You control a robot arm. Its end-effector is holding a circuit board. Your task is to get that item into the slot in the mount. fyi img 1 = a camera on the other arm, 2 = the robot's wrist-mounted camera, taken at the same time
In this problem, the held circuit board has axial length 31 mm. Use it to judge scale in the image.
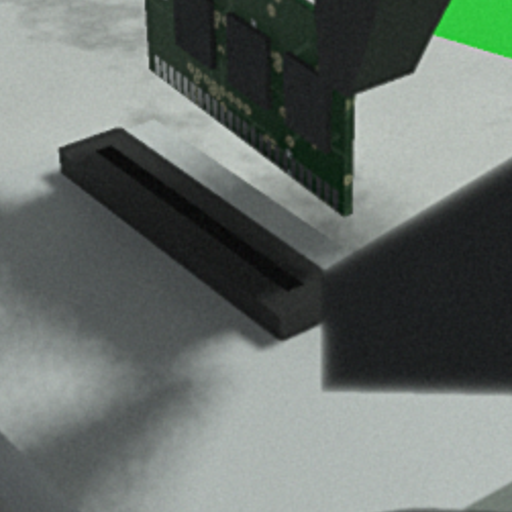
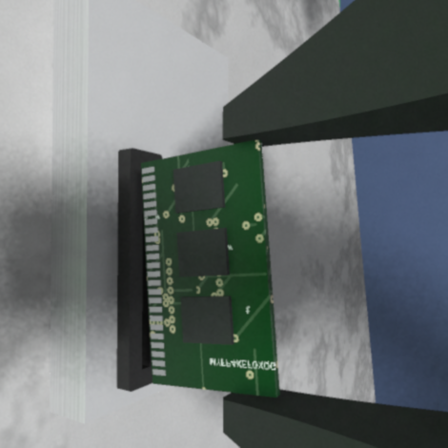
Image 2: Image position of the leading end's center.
(148, 271)
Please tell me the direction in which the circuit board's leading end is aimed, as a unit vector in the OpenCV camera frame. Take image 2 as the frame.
[-0.86, 0.09, 0.50]
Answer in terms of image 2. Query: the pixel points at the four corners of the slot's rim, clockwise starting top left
(142, 167), (151, 169), (150, 366), (141, 369)
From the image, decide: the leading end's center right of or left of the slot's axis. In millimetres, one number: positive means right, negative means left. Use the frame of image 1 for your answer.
8.4
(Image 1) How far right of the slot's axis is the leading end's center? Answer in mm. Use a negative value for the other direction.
8.4
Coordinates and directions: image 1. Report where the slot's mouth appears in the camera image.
(193, 213)
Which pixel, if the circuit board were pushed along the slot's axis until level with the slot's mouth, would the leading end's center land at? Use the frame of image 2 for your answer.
(118, 269)
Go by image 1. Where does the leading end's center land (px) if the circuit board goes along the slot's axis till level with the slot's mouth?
(246, 192)
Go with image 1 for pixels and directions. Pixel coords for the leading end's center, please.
(244, 138)
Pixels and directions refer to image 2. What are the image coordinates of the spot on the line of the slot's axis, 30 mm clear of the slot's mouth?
(245, 272)
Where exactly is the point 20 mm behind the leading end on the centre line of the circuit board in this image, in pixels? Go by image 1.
(242, 24)
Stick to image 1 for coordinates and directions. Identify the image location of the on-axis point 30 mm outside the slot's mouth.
(184, 35)
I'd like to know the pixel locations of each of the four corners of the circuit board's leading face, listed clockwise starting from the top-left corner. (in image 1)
(151, 71), (159, 68), (349, 212), (341, 216)
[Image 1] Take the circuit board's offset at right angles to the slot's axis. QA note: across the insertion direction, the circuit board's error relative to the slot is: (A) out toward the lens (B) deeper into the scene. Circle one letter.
B
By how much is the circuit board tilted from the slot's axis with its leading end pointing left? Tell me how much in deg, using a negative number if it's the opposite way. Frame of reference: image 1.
0
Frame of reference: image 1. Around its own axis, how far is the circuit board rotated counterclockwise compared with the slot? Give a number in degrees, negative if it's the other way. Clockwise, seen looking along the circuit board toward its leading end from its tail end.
0
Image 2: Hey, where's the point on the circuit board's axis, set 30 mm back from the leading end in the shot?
(266, 265)
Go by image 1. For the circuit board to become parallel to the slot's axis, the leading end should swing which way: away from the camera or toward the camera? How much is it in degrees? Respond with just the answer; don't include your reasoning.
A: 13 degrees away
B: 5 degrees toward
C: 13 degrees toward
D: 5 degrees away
B
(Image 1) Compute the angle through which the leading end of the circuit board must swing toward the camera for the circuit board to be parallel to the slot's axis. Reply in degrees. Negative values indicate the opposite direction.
5
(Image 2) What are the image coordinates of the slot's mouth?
(146, 267)
